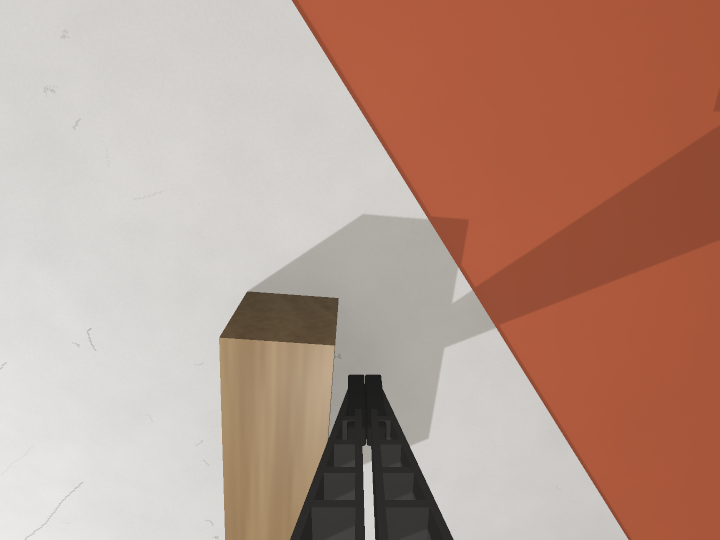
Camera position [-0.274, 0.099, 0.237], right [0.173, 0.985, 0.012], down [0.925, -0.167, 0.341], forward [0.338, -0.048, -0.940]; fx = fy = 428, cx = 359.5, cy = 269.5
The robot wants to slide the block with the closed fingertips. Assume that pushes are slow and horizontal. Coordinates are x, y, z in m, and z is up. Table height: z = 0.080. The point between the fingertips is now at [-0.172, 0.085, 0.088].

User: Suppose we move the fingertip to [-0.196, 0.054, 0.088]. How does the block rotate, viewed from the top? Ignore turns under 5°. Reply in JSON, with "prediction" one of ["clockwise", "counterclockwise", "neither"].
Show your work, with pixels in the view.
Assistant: The push goes from [364, 382] to [277, 343].
In the view, it goes mostly left.
The center of mass is at [282, 423]. Projected to the push's height, it's at [287, 405].
The push's line passes above the center of mass.
Pushing left, above the center of mass, turns it counterclockwise.
Answer: {"prediction": "counterclockwise"}

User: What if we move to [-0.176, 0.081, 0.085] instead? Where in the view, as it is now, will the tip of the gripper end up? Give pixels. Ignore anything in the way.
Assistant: [355, 372]

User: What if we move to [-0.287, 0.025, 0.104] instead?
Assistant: [95, 116]

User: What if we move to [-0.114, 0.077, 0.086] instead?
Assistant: [369, 488]
